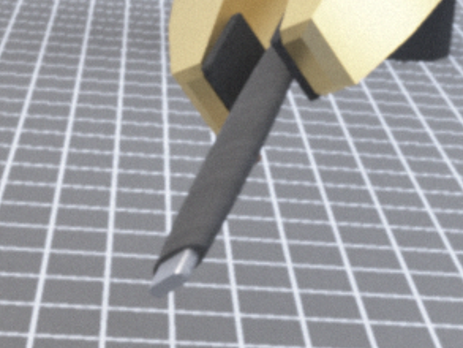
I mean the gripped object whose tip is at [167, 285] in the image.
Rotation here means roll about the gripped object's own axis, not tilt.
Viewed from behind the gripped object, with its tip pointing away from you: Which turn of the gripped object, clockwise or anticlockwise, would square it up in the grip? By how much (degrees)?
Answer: anticlockwise, 11°
